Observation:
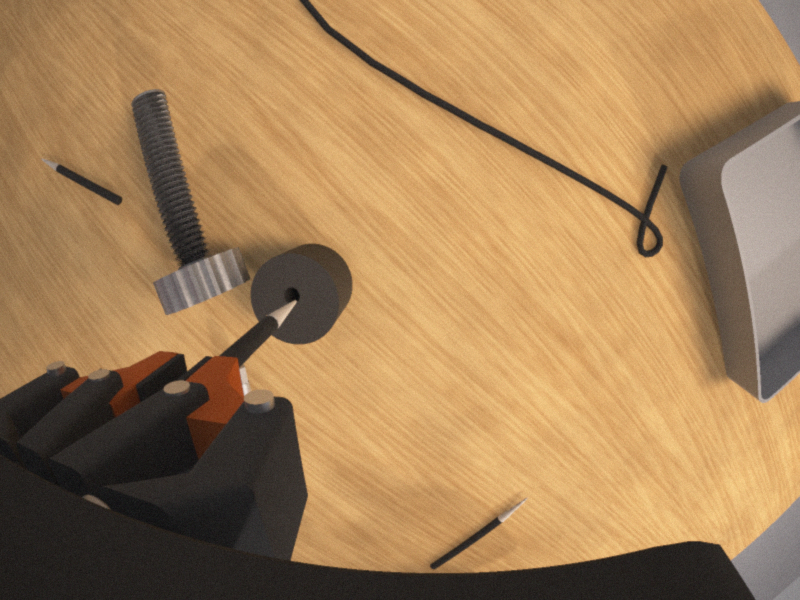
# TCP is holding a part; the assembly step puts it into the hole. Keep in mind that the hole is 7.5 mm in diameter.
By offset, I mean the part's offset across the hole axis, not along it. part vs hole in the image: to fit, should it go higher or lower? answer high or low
low
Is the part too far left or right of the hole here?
right
